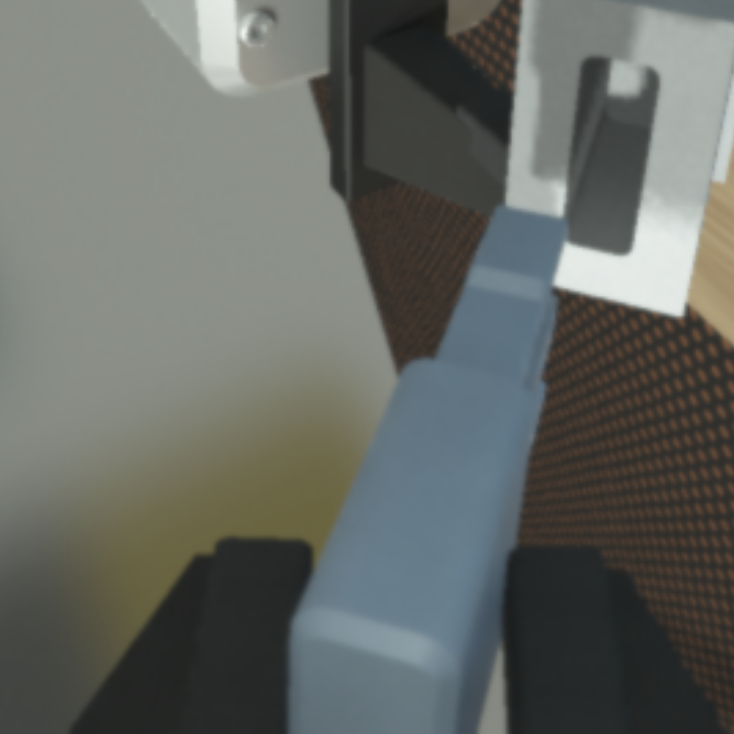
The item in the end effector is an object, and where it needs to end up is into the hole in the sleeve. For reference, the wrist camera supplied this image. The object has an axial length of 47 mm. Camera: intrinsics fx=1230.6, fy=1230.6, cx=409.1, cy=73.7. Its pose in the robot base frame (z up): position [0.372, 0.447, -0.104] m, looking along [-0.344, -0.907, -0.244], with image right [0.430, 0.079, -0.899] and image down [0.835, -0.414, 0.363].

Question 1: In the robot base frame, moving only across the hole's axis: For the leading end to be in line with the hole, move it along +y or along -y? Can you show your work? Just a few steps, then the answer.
Move right ≈ 3.0 mm, along [0.73, 0.08, -0.68]
Move to the far side ≈ -4.2 mm, along [0.38, -0.87, 0.31]
y: 3.0 × 0.08 + -4.2 × -0.87 = 3.9 mm
So: +y
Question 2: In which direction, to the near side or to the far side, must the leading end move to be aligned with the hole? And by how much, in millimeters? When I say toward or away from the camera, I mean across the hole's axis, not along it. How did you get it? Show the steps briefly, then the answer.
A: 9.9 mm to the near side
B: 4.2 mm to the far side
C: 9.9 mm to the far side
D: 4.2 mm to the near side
Leading end at (520, 306), hole at (607, 160)
Gap along the axis ≈ 19.0 mm
Pushed straight in, it lands at (567, 181)
Its miss has a component of 33.4 px to the far side
Scale that way ≈ 7.94 px/mm
Offset = 33.4 / 7.94 = 4.2 mm
So: D
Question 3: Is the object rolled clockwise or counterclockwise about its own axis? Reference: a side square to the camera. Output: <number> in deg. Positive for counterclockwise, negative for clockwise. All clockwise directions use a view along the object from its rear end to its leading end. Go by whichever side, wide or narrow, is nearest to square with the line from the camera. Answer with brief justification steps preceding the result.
Across its leading end, its midline runs from (486, 298) to (556, 313)
Square to the camera, that would run from (486, 294) to (555, 318)
So it's rolled about 9° counterclockwise
So: 9
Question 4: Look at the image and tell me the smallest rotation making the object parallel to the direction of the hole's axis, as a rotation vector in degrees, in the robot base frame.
[6, -1, -4]
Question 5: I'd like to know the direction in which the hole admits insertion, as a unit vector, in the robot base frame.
[-0.56, -0.48, -0.67]
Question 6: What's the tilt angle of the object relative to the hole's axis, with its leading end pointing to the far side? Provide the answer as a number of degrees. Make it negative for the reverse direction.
7
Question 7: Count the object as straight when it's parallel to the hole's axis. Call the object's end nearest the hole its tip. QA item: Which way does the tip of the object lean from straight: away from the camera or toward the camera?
The tip leans 7° away from the camera.
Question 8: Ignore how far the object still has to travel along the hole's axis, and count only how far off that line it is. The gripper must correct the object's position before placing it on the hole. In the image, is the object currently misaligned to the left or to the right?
To the left
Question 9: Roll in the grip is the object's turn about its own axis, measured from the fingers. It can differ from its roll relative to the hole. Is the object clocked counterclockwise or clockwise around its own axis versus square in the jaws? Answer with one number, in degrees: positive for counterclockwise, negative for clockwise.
-2
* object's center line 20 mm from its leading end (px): (469, 462)
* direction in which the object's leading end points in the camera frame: [0.27, -0.42, 0.87]
